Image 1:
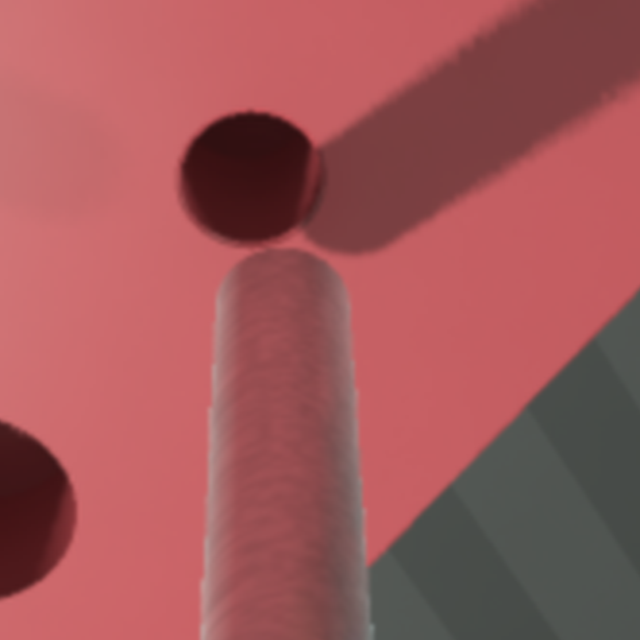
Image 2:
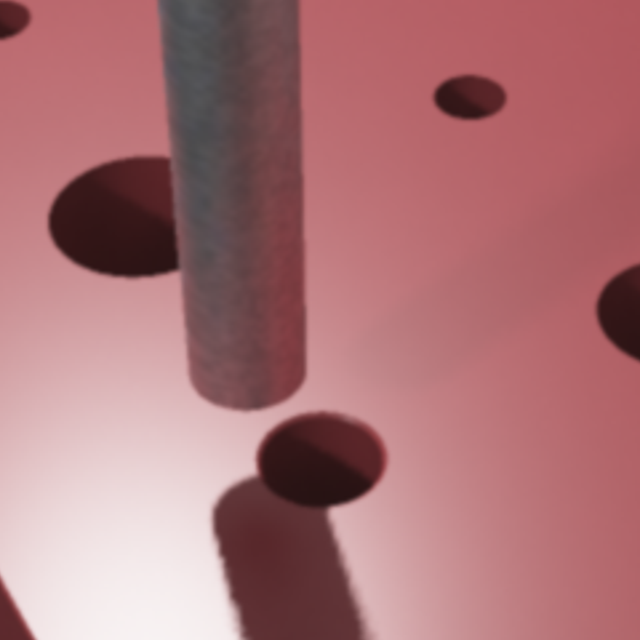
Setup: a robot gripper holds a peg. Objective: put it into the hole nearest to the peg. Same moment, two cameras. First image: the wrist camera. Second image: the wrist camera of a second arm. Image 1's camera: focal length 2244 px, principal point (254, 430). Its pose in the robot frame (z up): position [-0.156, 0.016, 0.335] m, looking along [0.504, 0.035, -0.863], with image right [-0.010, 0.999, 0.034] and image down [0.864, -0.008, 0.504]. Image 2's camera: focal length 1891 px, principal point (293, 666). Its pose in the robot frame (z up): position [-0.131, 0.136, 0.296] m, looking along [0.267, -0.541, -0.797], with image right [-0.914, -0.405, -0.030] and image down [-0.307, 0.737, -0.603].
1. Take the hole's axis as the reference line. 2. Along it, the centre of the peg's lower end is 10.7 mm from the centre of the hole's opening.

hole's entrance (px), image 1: (251, 180)
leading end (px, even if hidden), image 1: (282, 304)
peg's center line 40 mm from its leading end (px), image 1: (285, 590)
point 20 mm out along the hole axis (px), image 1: (260, 289)
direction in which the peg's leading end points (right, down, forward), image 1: [0.01, -0.51, 0.86]
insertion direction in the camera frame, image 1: [-0.03, -0.50, 0.86]
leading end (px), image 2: (248, 375)
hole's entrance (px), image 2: (321, 458)
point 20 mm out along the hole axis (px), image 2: (317, 299)
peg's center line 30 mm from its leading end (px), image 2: (233, 88)
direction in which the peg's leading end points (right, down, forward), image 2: [0.02, 0.63, 0.77]
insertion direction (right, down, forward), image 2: [0.03, 0.60, 0.80]
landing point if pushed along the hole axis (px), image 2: (253, 456)
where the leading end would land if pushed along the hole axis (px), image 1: (277, 246)
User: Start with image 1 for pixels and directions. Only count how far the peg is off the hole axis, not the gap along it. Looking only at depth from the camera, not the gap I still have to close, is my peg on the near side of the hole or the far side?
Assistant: It's on the far side.
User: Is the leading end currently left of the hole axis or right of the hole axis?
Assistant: right
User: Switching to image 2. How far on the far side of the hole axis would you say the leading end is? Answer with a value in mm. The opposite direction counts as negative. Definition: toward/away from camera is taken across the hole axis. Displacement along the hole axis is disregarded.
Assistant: 1
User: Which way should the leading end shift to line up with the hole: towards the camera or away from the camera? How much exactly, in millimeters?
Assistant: towards, 1 mm
